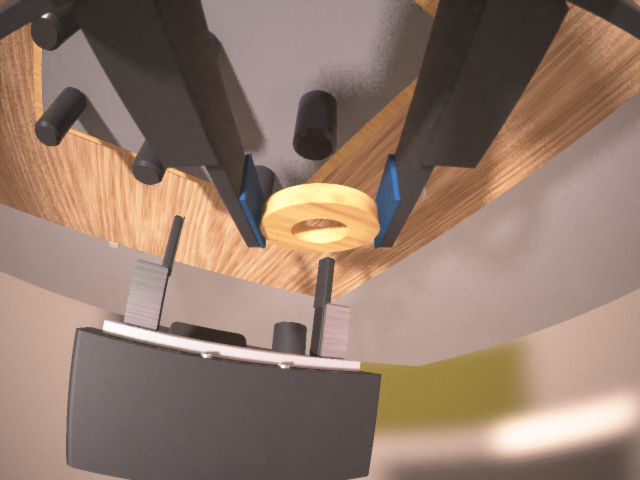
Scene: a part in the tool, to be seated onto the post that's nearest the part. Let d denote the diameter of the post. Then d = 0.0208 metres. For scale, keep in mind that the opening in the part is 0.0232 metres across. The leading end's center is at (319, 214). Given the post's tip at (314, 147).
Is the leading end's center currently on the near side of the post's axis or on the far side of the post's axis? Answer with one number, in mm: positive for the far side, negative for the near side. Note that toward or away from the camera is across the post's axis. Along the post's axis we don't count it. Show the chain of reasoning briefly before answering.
Leading end at (319, 214), post at (314, 147)
Gap along the axis ≈ 34.6 mm
Pushed straight on, it lands at (323, 155)
Its miss has a component of 7.3 px to the far side
Scale that way ≈ 1.54 px/mm
Offset = 7.3 / 1.54 = 4.7 mm
Final answer: 4.7

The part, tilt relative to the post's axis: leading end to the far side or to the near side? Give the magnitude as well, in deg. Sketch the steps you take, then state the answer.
If it were straight, the part would be seen about 54° from end-on
It's seen about 63° from end-on
Its back end leans 63 - 54 = 9° to the far side, so its leading end points to the near side
Final answer: 9° to the near side

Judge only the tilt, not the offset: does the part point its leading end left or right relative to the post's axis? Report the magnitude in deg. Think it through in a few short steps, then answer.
Leading end at (319, 214)
10 mm back along its center line: (319, 237)
If it were straight, that would be at (318, 235)
The difference has a component of 1.2 px right
At about 2.55 px/mm, that's 1.2 / 2.55 = 0.5 mm
Its back end leans asin(0.5 / 10) = 3° that way, so its leading end points left
Final answer: 3° left

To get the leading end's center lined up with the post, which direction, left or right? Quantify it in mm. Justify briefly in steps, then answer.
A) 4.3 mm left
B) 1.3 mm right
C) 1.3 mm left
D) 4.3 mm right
Leading end at (319, 214), post at (314, 147)
Gap along the axis ≈ 34.6 mm
Pushed straight on, it lands at (323, 155)
Its miss has a component of 9.1 px right
Scale that way ≈ 2.14 px/mm
Offset = 9.1 / 2.14 = 4.3 mm
Final answer: A
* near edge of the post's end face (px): (315, 134)
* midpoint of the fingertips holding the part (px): (320, 229)
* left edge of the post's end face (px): (296, 146)
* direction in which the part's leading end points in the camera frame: [0.00, -0.92, 0.39]
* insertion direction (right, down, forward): [0.04, -0.85, 0.52]
